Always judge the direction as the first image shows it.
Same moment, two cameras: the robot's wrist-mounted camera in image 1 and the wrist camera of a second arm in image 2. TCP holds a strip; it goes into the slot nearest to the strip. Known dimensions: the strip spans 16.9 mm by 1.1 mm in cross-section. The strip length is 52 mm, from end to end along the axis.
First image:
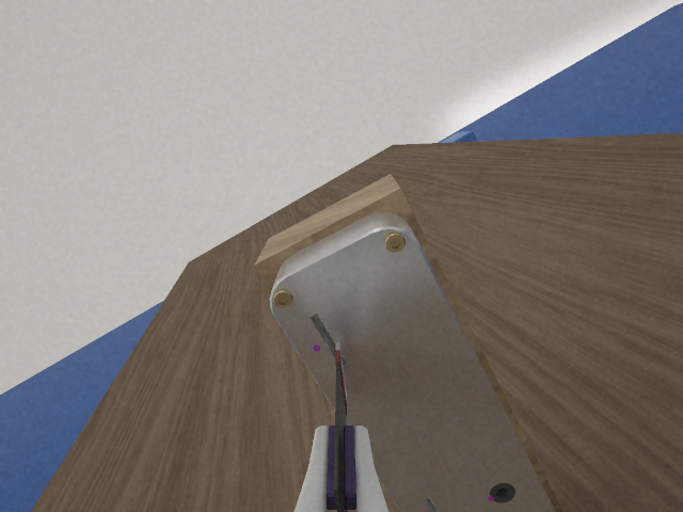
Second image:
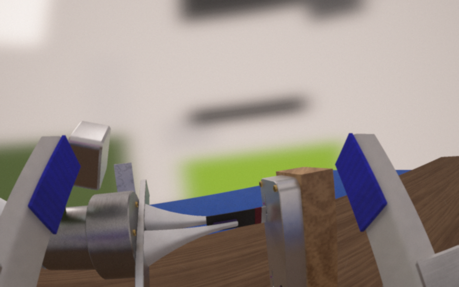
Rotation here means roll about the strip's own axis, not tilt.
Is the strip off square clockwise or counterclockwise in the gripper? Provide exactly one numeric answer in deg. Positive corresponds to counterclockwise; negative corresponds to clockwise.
7
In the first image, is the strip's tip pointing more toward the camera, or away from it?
away
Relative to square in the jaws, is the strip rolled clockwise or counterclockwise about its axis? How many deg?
counterclockwise, 7°
